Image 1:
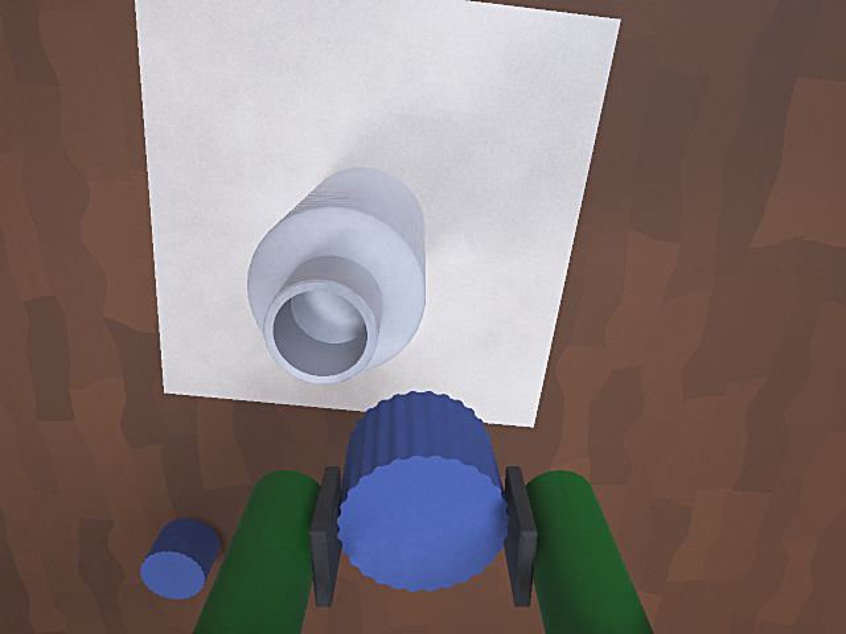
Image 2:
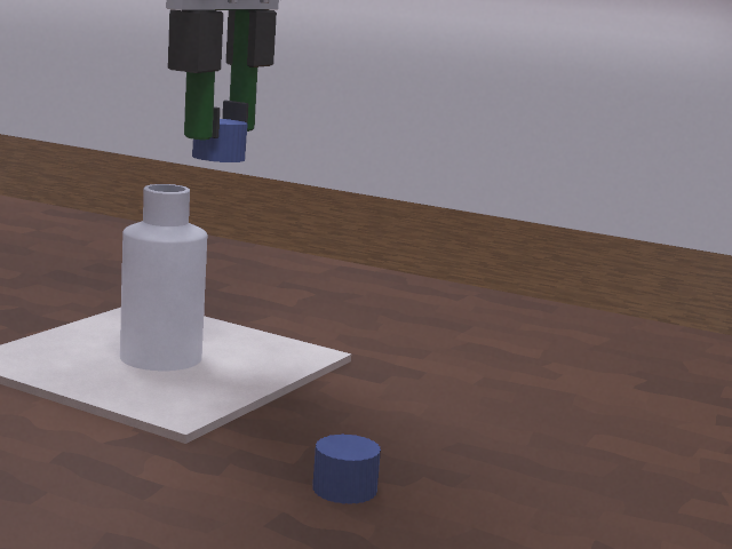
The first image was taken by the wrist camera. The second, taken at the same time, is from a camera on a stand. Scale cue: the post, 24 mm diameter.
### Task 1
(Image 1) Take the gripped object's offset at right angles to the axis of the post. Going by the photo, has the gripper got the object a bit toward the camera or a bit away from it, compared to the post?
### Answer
A bit away from the camera, 14 mm.
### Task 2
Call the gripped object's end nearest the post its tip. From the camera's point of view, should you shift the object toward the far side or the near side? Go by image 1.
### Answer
The near side
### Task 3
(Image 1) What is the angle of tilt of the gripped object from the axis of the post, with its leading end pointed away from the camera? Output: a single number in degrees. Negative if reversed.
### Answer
+1
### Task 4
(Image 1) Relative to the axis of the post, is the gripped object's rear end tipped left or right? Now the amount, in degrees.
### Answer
2 degrees right
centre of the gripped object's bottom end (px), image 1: x=419, y=453
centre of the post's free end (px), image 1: x=320, y=334
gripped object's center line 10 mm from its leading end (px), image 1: x=421, y=487
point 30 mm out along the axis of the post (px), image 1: x=288, y=411
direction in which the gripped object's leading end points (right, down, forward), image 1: [-0.04, -0.38, 0.93]
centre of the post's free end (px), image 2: x=167, y=188
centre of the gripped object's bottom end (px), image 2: x=218, y=158
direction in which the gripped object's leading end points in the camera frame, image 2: [-0.09, 0.97, 0.22]
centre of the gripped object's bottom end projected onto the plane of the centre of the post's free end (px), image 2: x=217, y=187
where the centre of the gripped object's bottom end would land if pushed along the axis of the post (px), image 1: x=419, y=410
